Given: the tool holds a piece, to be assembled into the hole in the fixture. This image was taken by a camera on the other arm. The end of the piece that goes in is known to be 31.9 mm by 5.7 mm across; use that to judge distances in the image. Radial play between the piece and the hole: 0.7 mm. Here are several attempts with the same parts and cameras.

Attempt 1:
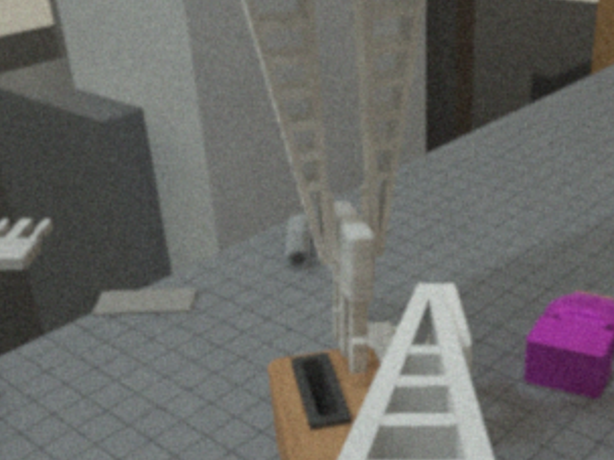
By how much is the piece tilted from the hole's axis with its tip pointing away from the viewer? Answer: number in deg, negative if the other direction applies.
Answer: -5
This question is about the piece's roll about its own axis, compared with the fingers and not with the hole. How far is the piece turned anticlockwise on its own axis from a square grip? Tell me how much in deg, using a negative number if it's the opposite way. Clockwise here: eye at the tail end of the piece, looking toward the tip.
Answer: 0
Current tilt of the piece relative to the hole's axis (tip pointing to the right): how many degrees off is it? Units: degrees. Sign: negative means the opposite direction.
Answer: -3
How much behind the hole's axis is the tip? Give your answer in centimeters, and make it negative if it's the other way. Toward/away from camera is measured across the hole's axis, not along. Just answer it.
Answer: 1.30
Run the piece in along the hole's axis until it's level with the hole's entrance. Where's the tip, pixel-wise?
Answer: (350, 362)
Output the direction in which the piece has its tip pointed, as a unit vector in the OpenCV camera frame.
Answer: [-0.02, 0.90, 0.43]

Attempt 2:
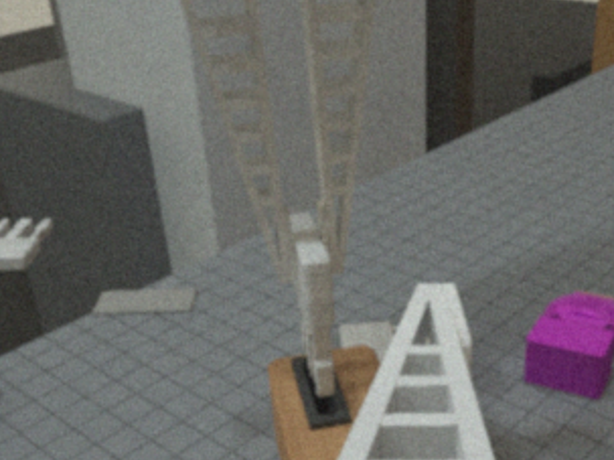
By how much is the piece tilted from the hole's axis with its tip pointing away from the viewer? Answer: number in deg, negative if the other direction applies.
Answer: 0
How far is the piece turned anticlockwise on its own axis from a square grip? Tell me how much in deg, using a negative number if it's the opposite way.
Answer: 0
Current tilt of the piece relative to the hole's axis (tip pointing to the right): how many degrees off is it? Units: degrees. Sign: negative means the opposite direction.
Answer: 0
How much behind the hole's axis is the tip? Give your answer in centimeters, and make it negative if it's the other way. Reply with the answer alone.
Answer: -0.05
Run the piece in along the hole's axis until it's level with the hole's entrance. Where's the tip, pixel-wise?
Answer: (319, 386)
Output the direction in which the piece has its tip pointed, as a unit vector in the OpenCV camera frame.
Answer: [0.04, 0.86, 0.51]

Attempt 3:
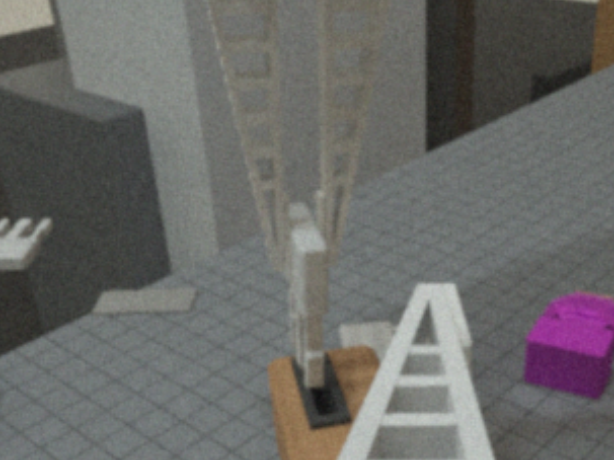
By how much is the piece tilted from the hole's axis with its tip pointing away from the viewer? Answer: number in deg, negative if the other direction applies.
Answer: -1
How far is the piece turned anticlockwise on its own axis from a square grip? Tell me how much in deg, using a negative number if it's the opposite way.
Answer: 1
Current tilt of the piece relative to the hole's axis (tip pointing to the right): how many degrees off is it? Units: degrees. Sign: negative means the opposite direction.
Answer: -3
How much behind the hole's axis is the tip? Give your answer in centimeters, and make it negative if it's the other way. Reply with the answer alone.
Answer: 0.05
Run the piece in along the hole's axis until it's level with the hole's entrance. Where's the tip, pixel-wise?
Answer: (308, 386)
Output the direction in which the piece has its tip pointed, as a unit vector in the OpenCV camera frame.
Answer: [-0.02, 0.87, 0.49]

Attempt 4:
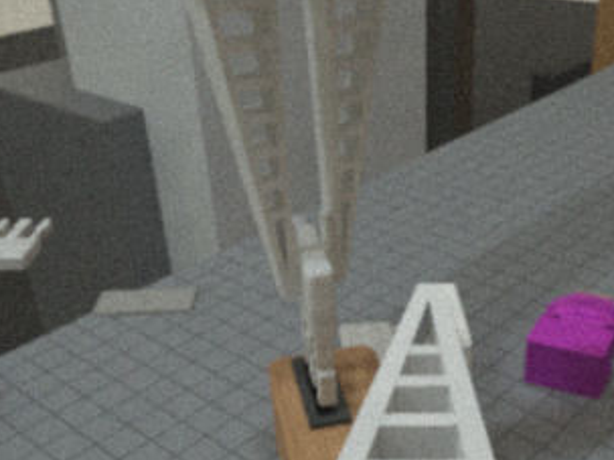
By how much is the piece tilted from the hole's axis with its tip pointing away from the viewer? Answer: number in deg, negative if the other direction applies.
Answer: 0
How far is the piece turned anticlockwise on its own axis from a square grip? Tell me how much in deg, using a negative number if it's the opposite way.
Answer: -19
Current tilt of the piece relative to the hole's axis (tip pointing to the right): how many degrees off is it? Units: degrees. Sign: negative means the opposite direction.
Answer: 0
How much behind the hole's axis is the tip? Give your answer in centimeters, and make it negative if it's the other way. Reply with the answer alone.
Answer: 0.01
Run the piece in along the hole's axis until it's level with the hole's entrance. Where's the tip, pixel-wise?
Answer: (321, 385)
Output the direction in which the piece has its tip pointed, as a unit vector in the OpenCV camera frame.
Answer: [0.03, 0.86, 0.51]

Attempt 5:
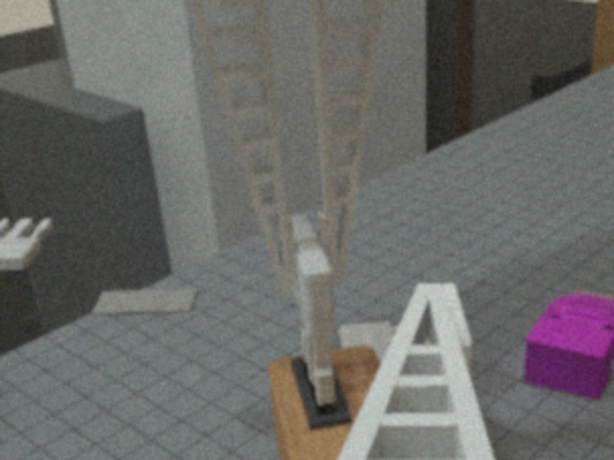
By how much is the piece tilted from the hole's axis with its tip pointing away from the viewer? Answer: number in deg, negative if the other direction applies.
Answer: 0
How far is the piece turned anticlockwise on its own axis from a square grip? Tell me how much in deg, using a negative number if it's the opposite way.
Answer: 0
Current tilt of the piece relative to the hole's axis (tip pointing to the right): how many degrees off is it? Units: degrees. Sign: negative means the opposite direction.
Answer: 0
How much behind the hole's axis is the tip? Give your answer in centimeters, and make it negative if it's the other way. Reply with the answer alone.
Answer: 0.00
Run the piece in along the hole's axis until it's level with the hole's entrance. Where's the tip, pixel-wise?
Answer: (319, 386)
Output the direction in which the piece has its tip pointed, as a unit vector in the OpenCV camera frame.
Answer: [0.03, 0.86, 0.51]

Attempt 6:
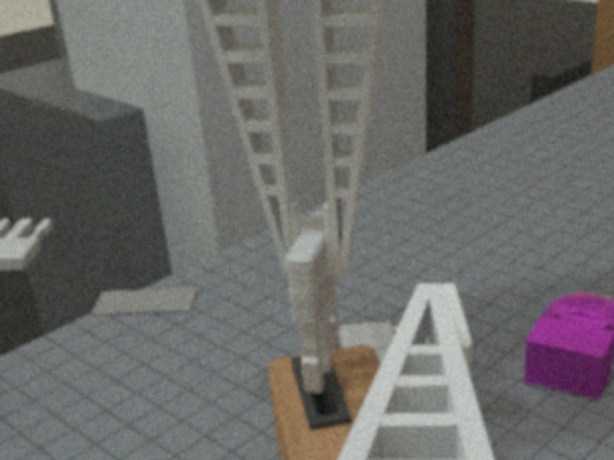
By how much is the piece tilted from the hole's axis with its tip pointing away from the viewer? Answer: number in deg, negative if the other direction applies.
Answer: 0
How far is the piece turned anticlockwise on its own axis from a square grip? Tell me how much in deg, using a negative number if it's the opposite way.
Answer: 0
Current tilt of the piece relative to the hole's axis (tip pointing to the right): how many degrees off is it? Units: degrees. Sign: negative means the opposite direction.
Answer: 0
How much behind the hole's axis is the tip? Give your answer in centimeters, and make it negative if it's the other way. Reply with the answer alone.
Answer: 0.23
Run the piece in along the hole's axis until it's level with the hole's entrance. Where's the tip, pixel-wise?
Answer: (324, 381)
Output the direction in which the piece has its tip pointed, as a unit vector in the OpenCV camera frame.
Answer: [0.03, 0.86, 0.51]
